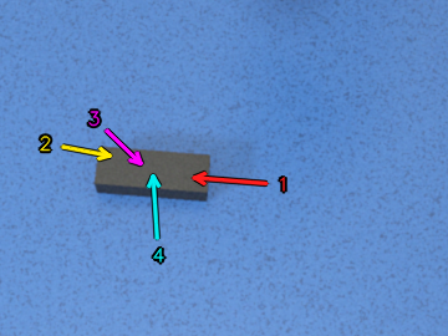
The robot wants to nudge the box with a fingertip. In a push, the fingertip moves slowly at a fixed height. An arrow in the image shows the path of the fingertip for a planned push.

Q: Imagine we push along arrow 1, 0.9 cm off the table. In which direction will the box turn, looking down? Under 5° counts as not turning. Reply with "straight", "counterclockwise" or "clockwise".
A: straight
